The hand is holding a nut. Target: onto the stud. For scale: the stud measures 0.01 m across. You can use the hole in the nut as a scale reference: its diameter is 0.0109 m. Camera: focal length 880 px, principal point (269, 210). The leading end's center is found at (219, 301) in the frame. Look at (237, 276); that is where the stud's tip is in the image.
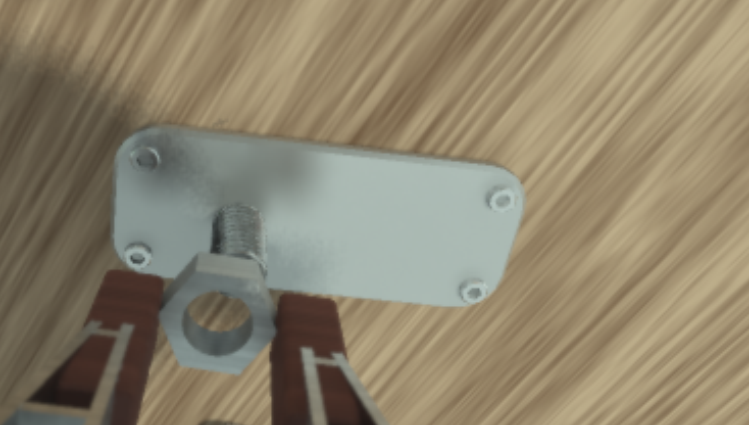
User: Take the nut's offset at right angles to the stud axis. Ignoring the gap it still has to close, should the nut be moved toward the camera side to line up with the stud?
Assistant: Yes
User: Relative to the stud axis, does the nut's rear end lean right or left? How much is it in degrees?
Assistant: 1° left
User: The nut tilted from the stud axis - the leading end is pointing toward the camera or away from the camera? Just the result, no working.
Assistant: Away
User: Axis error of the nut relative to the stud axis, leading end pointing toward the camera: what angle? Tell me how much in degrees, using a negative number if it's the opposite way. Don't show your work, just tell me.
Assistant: -12
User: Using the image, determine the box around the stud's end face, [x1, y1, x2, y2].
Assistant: [208, 251, 266, 299]
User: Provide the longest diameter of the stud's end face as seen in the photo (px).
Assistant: 58
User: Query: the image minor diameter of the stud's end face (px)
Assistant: 48
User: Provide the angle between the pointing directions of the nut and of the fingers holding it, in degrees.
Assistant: 0
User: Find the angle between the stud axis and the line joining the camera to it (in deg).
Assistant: 35
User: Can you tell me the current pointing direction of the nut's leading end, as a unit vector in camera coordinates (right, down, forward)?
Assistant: [-0.01, -0.31, 0.95]
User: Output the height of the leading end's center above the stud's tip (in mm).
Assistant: 4.9
